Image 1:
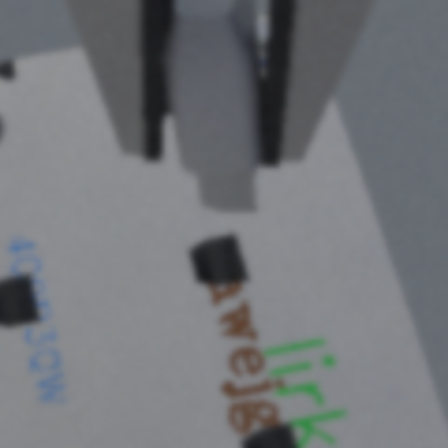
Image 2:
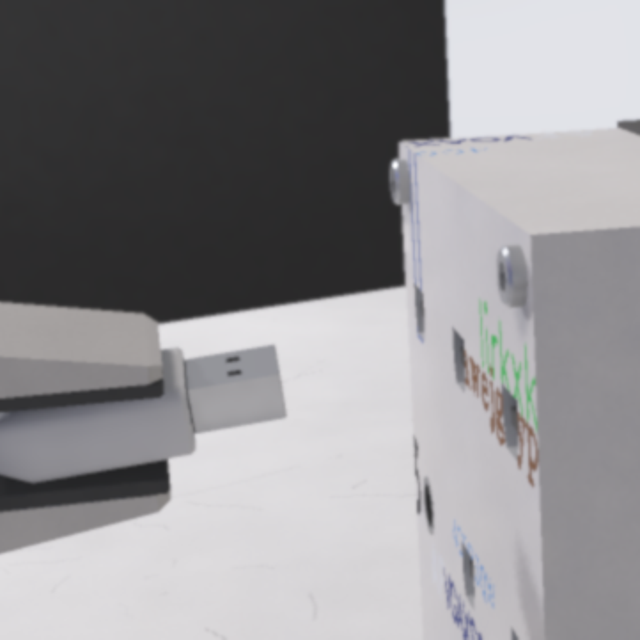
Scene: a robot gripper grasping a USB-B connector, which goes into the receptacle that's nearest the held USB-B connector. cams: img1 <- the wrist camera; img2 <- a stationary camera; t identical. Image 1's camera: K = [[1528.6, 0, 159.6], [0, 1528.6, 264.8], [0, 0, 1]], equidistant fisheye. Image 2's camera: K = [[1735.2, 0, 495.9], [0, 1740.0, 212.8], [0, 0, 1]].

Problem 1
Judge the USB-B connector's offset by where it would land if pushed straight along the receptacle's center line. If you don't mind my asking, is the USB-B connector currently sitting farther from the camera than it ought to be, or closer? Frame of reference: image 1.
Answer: closer
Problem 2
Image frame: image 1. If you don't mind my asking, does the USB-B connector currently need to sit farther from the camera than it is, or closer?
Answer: farther
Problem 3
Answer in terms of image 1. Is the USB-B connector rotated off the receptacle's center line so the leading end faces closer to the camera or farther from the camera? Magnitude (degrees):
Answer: closer, 1 degree
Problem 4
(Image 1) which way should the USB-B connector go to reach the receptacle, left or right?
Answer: left
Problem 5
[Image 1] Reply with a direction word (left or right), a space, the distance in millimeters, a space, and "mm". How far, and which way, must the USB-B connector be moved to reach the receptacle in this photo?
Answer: left 1.1 mm
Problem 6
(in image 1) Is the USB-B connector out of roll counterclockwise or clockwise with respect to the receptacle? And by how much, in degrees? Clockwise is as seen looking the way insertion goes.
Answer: clockwise, 15 degrees
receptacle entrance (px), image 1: [217, 261]
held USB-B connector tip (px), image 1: [229, 188]
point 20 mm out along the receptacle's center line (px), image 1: [221, 184]
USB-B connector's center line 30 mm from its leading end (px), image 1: [210, 38]
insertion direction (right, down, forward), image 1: [0.01, 0.51, 0.86]
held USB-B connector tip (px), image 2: [281, 383]
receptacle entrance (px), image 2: [459, 360]
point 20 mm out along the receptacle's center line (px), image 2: [311, 374]
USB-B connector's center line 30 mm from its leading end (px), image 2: [47, 423]
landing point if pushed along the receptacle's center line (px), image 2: [464, 366]
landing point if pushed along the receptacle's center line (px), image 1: [224, 282]
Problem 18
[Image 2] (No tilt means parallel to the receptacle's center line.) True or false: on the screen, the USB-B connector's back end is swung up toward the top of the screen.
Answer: False
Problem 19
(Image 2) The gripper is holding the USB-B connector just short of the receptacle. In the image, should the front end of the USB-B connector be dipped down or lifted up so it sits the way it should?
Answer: down
